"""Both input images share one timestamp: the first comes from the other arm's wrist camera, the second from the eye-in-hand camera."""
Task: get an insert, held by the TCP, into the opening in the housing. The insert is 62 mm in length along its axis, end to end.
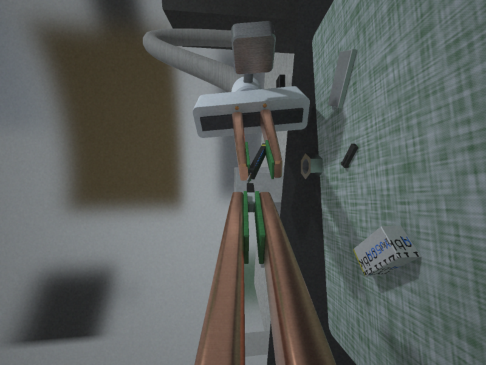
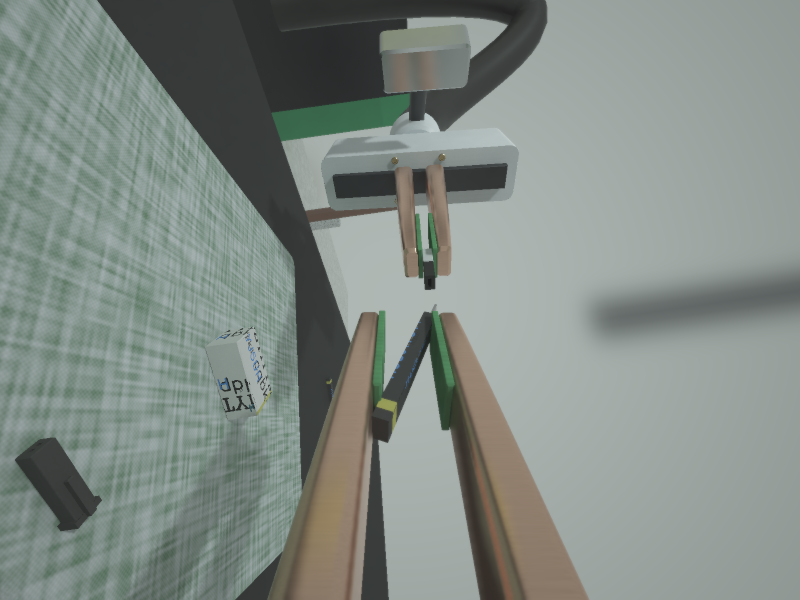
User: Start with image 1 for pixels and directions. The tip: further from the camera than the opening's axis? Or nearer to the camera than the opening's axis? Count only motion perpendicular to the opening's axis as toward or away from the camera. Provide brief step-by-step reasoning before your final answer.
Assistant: Image 1: tip at (247,182), opening at (250,188)
Image 2: tip at (435,307), opening at (429,282)
Let g be the gap along the axis, d the offset away from image 1's camera, and s the offset to the right in image 1
s ≈ -1.5 mm
In image 1 it looks 4.7 mm out along the axis: 0.48 g - 0.88 d - 0.01 s = 4.7
In image 2 it looks 10.4 mm out along the axis: 0.59 g + 0.8 d - 0.11 s = 10.4
Solving: g = 14.1 mm, d = 2.4 mm
Final answer: further
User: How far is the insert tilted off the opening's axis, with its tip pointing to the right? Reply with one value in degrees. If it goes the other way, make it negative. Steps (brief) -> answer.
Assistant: Tip at (247,182)
50 mm back along its center line: (262,152)
If it were straight, that would be at (246,159)
The difference has a component of 16.2 px to the right
At about 1.04 px/mm, that's 16.2 / 1.04 = 15.6 mm
Its tail end leans asin(15.6 / 50) = 18° that way, so its tip points to the left
Final answer: -18
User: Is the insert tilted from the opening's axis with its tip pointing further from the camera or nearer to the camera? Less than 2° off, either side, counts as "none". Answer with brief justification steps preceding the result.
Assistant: Tip at (247,182)
50 mm back along its center line: (262,152)
If it were straight, that would be at (246,159)
The difference has a component of 6.5 px nearer to the camera
At about 0.99 px/mm, that's 6.5 / 0.99 = 6.6 mm
Its tail end leans asin(6.6 / 50) = 8° that way, so its tip points further from the camera
Final answer: further
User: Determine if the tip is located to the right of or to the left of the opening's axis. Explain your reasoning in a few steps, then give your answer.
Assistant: Tip at (247,182), opening at (250,188)
Gap along the axis ≈ 14.1 mm
Pushed straight in, it lands at (248,191)
Its miss has a component of 2.2 px to the left
Scale that way ≈ 1.46 px/mm
Offset = 2.2 / 1.46 = 1.5 mm
Final answer: left
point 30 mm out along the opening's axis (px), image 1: (248,170)
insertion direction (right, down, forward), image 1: [0.00, 0.44, -0.90]
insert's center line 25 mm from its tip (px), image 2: (418,344)
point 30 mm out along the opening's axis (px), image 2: (434,330)
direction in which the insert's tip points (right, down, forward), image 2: [0.32, -0.48, 0.82]
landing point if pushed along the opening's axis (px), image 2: (433,287)
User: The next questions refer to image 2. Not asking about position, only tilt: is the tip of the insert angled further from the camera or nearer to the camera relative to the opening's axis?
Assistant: further
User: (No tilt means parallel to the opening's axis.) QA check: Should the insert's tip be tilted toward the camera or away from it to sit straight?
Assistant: The tip should be tilted 11° toward the camera.
